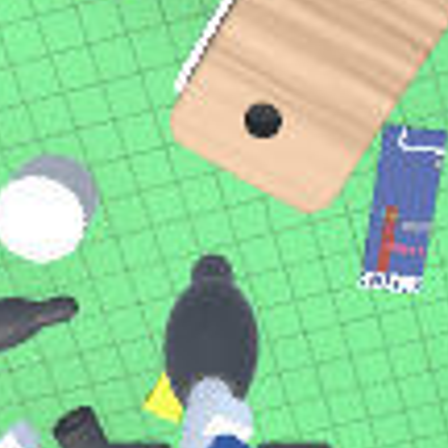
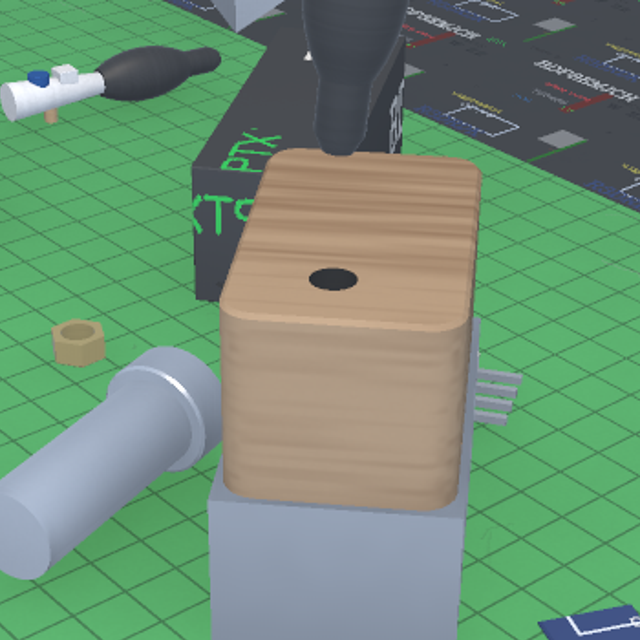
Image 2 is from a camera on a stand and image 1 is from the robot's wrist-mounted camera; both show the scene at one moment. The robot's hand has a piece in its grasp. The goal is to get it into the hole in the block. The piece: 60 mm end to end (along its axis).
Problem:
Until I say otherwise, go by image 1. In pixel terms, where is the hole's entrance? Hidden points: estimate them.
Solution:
(262, 120)

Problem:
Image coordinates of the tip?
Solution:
(212, 265)

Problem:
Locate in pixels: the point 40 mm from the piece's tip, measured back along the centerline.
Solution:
(210, 425)

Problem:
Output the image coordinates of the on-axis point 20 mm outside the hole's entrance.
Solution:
(256, 161)

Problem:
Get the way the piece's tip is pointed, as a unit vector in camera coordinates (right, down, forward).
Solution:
[-0.10, -0.28, 0.95]

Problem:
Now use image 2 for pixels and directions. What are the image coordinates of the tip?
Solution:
(337, 150)

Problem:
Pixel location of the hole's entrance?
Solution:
(333, 279)

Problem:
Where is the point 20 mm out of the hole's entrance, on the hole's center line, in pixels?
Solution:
(335, 149)

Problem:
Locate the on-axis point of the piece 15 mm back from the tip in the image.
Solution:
(350, 35)

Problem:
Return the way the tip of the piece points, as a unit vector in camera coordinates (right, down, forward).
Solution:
[-0.11, 0.86, 0.50]

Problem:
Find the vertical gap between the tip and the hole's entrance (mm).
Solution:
27.0 mm

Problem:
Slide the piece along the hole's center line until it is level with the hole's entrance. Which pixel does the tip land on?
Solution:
(334, 335)

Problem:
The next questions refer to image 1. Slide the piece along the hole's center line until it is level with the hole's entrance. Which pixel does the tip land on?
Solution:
(227, 197)

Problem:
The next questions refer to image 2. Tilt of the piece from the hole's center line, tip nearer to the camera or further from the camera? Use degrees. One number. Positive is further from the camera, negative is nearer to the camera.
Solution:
-2

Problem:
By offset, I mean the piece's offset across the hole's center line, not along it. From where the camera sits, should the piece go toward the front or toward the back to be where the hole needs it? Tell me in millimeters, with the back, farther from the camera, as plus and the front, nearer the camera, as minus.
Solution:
+16.7 mm

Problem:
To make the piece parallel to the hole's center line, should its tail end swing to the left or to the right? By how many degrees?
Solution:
Left, 5°

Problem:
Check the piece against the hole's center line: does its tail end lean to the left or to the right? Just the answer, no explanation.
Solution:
Right

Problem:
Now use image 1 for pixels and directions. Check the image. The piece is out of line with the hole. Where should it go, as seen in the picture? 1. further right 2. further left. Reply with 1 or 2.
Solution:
1

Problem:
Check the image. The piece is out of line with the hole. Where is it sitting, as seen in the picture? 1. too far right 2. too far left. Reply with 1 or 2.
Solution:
2
